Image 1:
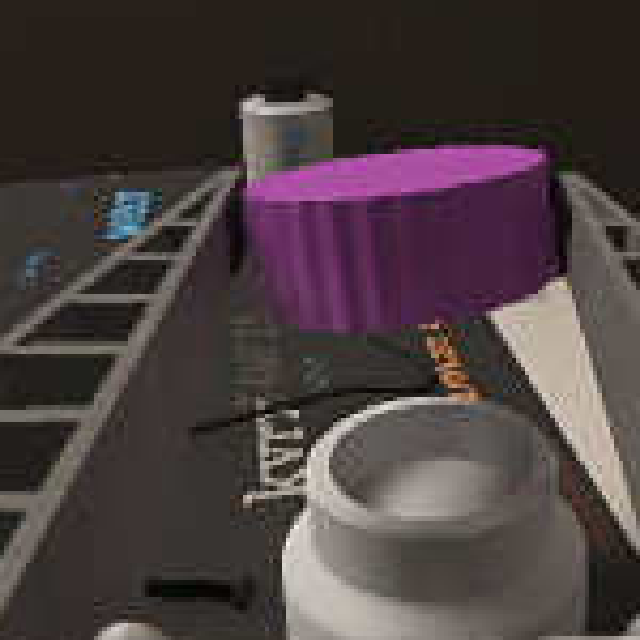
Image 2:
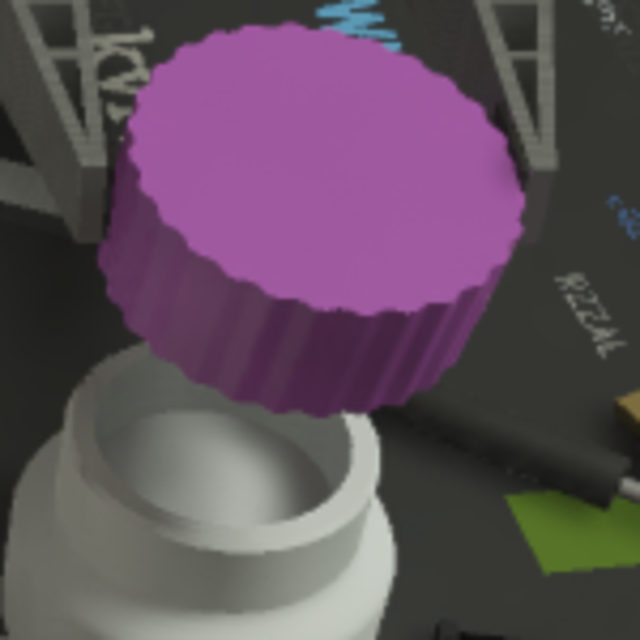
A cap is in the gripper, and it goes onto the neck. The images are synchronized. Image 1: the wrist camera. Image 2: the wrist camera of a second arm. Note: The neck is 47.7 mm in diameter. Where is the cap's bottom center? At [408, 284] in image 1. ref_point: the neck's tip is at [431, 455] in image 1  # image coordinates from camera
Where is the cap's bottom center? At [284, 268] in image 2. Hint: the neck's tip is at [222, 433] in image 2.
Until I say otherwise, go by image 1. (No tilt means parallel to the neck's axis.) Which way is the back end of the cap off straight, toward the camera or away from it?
Away from the camera, by 8°.

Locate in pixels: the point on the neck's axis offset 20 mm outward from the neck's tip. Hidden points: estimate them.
[428, 362]

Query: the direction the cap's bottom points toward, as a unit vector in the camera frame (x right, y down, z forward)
[0.10, 0.97, 0.23]

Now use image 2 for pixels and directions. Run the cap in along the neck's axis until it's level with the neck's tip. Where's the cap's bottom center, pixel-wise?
[244, 447]

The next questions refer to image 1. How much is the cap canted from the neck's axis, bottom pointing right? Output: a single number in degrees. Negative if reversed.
5

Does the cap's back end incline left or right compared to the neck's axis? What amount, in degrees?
Left, 5°

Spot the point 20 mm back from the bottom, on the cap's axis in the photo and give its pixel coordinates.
[395, 174]

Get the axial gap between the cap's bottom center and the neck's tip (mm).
34 mm

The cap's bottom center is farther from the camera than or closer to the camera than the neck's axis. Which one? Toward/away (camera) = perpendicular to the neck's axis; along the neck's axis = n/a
Farther

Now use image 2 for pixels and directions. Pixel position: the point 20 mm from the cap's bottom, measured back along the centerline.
[325, 165]

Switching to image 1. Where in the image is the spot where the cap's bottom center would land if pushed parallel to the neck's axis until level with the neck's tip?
[415, 448]

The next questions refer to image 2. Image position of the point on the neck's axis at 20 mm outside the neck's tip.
[244, 333]
